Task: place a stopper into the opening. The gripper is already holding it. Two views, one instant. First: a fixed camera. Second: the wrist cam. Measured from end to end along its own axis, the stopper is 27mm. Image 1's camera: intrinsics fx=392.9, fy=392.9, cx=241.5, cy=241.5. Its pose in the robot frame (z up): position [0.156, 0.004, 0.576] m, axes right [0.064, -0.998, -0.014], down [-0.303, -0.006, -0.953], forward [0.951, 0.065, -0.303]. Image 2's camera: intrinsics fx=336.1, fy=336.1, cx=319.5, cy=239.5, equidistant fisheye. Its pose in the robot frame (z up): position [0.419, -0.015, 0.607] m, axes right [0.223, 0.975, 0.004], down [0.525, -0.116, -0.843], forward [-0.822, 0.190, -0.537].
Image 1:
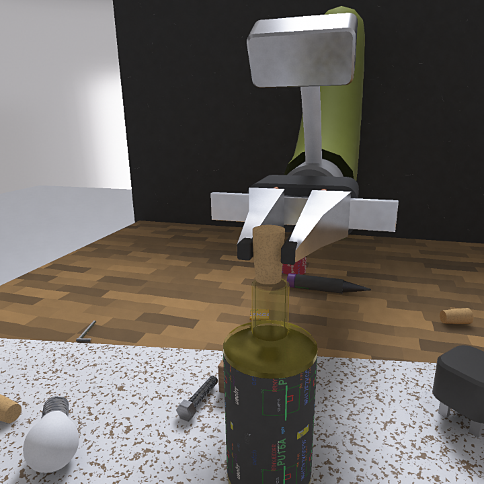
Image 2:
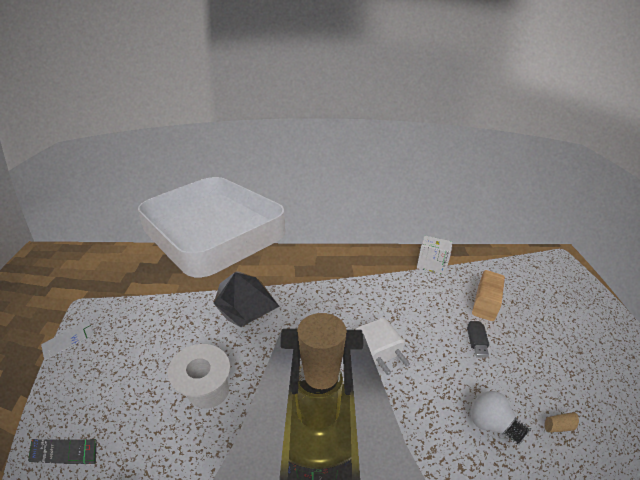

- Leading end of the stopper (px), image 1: (268, 279)
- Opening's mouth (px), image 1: (270, 283)
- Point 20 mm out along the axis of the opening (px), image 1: (270, 247)
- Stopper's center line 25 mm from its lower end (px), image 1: (268, 233)
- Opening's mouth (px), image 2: (318, 377)
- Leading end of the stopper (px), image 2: (321, 375)
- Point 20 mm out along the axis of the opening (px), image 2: (318, 346)
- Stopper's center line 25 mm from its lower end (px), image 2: (321, 333)
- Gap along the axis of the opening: 2.1 mm
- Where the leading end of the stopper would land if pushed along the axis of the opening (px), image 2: (321, 378)
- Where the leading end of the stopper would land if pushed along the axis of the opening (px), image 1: (268, 282)
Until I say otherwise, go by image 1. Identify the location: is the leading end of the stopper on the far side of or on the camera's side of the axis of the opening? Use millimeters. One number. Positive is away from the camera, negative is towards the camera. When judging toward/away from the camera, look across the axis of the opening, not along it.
+0.7
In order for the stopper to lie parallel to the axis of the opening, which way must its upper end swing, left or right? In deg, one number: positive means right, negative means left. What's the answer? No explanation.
0
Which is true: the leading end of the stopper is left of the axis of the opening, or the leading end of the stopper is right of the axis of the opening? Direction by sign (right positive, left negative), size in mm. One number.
-1.2
